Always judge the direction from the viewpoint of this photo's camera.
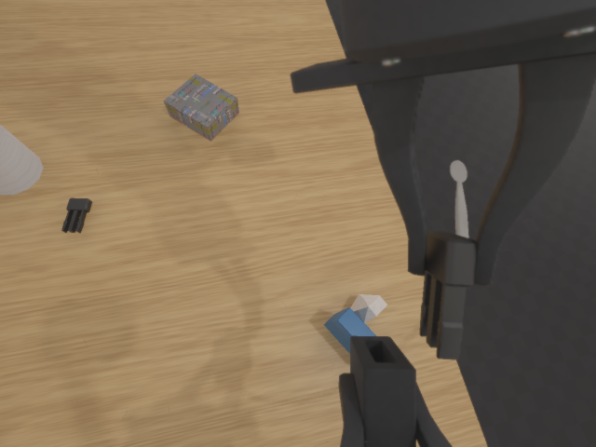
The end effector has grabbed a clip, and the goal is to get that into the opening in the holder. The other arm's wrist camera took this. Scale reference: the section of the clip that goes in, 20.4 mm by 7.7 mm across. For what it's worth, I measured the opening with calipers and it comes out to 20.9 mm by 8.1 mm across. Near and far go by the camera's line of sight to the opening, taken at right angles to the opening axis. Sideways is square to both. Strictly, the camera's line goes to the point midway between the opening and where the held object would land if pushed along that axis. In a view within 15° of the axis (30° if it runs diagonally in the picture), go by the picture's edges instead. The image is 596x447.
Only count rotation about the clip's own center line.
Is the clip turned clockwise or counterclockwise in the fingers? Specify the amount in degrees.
25° counterclockwise
